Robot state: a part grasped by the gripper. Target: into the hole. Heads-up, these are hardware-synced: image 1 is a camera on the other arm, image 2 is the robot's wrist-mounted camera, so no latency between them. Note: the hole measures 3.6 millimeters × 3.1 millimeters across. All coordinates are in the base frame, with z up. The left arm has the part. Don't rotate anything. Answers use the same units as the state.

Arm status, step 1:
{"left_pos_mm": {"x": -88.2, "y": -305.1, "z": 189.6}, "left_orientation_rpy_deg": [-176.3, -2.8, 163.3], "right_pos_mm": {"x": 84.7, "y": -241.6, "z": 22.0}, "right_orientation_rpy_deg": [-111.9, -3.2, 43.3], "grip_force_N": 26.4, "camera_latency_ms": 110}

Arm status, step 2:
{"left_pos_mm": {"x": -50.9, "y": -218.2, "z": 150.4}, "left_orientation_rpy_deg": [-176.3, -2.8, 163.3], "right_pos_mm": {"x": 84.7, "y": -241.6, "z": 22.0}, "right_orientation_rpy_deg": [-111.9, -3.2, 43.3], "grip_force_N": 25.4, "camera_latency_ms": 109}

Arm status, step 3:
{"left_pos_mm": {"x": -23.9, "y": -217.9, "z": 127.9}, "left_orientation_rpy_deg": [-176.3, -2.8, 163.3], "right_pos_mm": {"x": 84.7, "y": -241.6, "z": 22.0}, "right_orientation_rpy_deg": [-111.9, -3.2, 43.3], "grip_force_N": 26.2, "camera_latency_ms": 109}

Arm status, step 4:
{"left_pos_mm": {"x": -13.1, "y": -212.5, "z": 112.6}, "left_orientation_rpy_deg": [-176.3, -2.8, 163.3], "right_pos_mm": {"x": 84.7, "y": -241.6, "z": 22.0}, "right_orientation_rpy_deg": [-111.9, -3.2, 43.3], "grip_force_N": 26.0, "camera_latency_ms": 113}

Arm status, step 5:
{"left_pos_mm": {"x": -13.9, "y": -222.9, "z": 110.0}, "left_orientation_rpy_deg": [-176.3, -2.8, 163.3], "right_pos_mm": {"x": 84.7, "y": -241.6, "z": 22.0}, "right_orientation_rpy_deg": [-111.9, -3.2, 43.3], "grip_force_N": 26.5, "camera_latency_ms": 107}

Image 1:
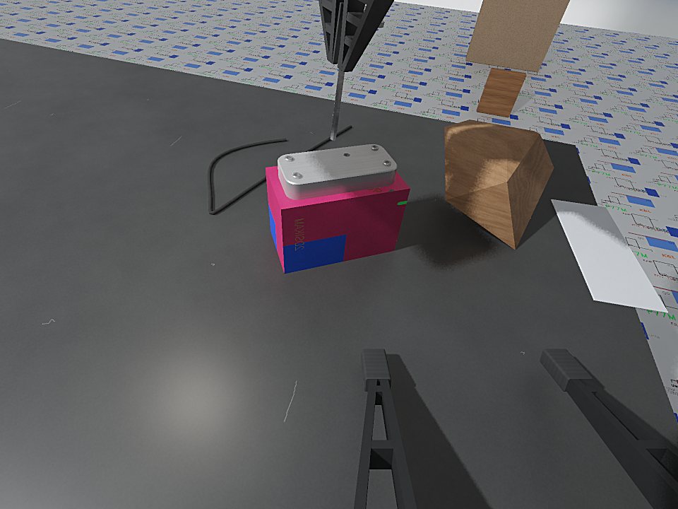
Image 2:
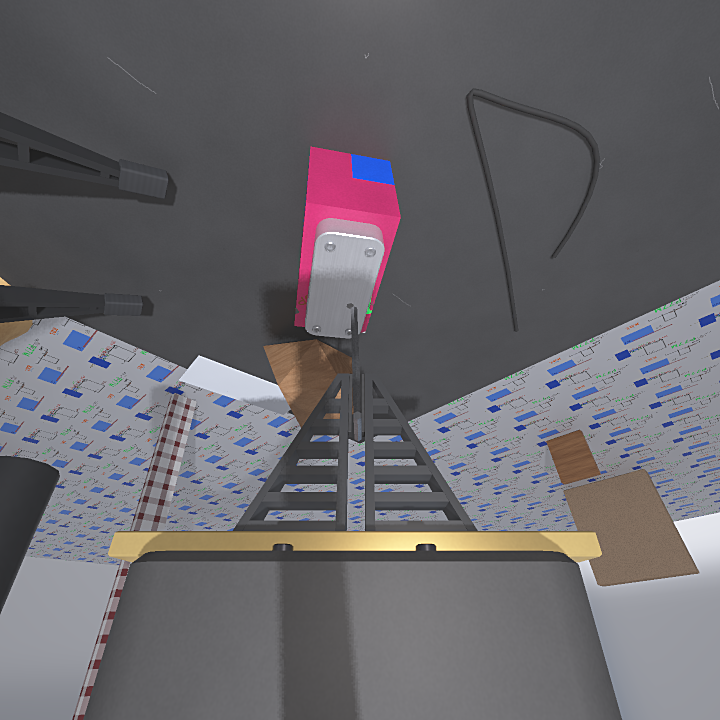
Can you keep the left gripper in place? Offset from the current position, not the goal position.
{"x": 0.0, "y": 0.0, "z": 0.0}
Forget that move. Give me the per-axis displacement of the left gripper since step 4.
{"x": -0.8, "y": -10.4, "z": -2.6}
